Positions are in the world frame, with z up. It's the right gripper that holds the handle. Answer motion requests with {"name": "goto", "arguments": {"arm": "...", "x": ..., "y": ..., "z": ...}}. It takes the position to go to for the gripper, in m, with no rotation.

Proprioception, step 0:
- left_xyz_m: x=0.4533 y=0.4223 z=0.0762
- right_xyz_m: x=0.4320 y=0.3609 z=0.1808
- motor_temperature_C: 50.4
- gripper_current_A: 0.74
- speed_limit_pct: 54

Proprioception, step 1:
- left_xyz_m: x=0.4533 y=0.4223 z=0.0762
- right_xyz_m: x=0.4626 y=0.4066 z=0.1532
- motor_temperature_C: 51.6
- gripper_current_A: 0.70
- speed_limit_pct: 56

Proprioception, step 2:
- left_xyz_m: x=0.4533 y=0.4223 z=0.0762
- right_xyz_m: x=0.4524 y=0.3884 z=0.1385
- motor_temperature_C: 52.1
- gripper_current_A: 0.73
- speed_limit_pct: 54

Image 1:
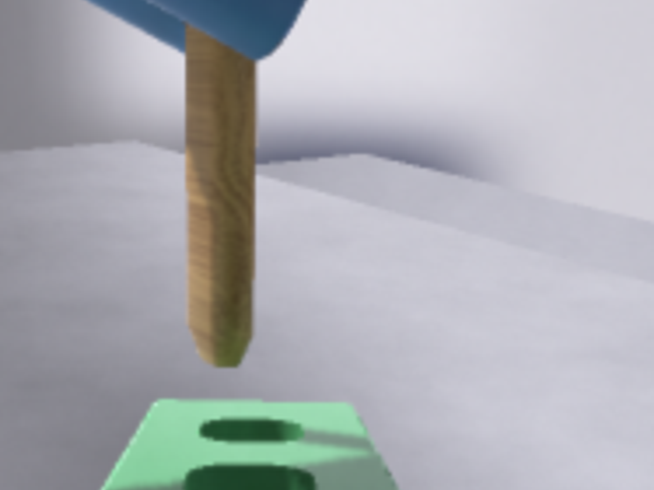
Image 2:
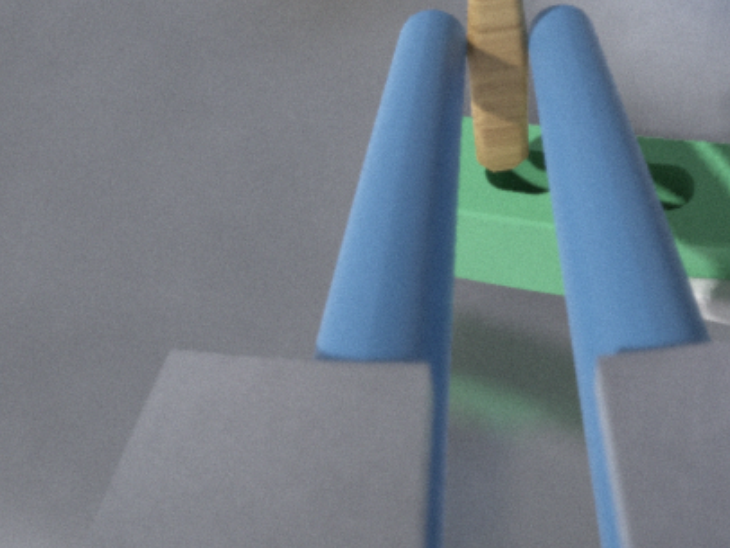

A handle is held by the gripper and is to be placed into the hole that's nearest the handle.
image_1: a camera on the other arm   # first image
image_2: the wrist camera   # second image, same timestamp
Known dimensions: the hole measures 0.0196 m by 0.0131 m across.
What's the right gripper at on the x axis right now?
0.4524
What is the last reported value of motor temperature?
52.1 C
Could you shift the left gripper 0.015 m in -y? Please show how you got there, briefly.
Now at x=0.4533 y=0.4223 z=0.0762
Move by x=0.0000 y=-0.0150 z=0.0000
x: 0.4533 + 0.0000 = 0.4533
y: 0.4223 - 0.0150 = 0.4073
z: 0.0762 + 0.0000 = 0.0762
Final answer: {"name": "goto", "arguments": {"arm": "left", "x": 0.4533, "y": 0.4073, "z": 0.0762}}
